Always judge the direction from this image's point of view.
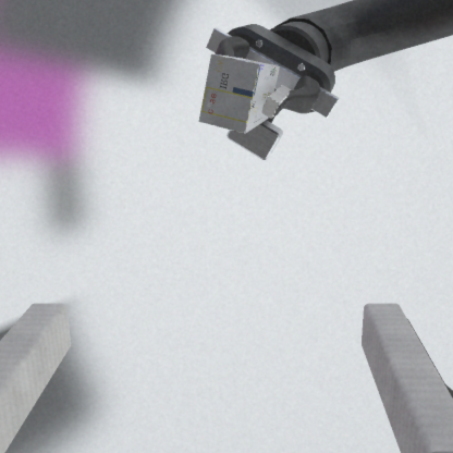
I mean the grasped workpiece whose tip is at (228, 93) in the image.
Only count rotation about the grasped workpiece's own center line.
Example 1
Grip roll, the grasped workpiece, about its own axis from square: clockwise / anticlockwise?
anticlockwise
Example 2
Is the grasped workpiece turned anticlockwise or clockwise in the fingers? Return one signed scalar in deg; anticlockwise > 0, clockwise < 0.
17
